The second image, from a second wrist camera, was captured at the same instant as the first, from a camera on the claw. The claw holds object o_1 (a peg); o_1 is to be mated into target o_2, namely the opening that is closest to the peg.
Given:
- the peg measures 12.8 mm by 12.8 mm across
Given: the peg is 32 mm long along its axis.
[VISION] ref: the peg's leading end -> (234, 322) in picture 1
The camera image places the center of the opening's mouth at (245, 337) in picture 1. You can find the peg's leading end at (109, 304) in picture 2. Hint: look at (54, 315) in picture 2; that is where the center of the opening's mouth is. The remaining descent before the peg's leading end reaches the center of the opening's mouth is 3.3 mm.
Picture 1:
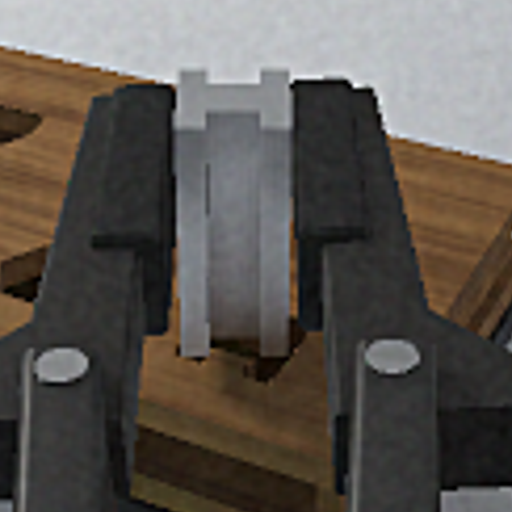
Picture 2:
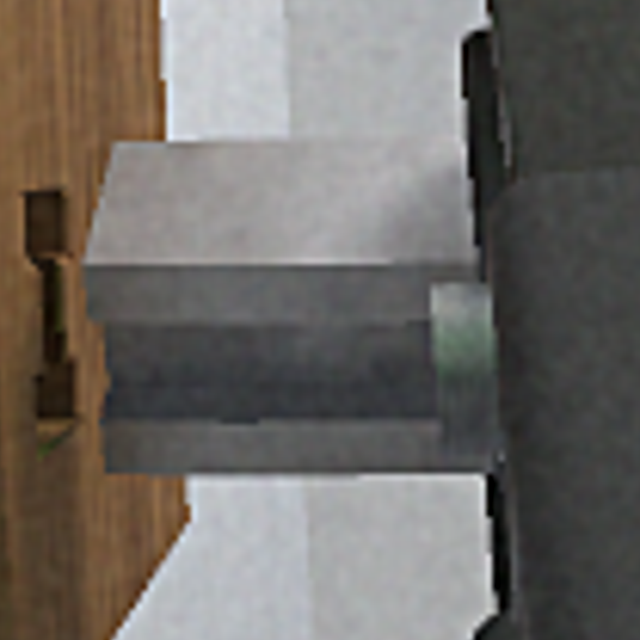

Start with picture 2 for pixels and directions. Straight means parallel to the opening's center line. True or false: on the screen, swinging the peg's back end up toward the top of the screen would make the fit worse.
False

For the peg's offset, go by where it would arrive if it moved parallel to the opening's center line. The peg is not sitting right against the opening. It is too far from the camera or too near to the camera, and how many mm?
Too near to the camera, by 1.6 mm.

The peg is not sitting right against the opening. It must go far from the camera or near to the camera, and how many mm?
Far from the camera, by 1.6 mm.

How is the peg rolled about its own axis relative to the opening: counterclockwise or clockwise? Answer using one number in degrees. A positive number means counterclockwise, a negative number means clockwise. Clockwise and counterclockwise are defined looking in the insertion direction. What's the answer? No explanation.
28

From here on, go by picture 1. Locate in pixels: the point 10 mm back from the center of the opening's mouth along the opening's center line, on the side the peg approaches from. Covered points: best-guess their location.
(242, 273)

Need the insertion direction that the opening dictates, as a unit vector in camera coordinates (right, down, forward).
[0.03, 0.84, 0.54]

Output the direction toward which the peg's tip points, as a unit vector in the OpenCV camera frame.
[-0.01, 0.83, 0.56]

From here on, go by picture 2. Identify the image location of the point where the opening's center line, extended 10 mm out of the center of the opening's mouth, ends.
(241, 309)

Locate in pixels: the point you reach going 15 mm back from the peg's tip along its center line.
(397, 303)

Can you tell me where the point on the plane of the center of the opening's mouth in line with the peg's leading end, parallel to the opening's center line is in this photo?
(48, 306)

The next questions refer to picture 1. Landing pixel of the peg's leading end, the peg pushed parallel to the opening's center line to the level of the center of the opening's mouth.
(235, 343)

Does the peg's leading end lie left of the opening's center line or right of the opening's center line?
Left

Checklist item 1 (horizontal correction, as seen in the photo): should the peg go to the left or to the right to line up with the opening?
Right
